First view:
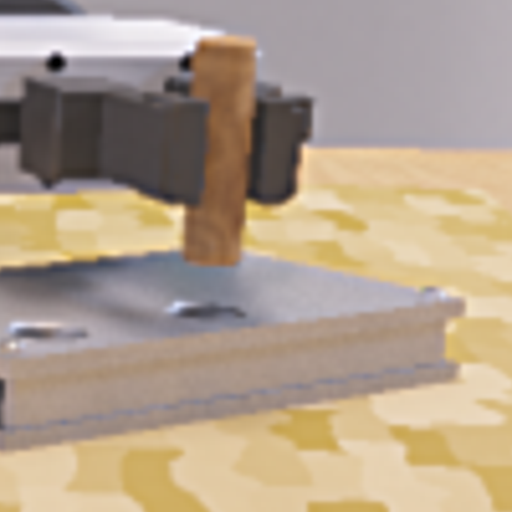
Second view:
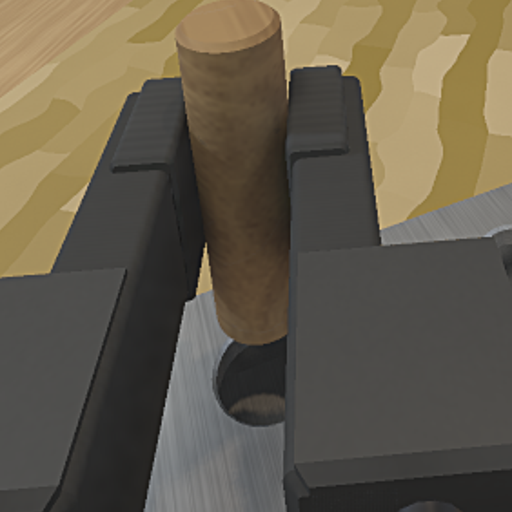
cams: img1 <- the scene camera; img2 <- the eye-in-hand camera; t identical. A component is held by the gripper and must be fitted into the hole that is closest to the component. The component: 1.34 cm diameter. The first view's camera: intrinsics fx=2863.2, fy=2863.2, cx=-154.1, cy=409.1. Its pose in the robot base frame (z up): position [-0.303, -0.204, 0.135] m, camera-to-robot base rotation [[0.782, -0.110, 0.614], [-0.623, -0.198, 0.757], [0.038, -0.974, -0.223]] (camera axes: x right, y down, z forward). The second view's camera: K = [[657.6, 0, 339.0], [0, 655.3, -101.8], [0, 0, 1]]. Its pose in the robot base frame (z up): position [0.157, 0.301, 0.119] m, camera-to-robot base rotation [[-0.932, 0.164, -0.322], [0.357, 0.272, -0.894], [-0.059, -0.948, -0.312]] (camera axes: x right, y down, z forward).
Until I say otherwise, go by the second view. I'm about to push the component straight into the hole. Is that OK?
Yes. It's lined up and straight, so push it straight in.
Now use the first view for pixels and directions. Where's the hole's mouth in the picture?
(205, 312)
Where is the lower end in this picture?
(210, 261)
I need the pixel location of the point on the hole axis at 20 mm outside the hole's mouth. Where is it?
(211, 221)
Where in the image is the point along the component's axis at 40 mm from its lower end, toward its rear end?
(223, 78)
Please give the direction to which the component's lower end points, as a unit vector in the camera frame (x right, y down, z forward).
[-0.04, 0.97, 0.23]
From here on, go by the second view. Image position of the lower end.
(262, 306)
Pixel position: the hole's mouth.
(269, 366)
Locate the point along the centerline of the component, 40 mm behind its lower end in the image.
(234, 76)
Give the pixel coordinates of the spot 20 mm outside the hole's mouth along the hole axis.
(256, 266)
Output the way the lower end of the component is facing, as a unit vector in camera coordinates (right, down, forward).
[0.06, 0.95, 0.31]
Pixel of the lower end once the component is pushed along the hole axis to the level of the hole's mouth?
(269, 361)
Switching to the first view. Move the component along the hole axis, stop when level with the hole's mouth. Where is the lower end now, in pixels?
(207, 312)
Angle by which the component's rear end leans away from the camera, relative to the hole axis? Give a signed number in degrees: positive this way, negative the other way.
0
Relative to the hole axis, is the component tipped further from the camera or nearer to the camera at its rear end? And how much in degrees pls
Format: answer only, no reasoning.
0 degrees
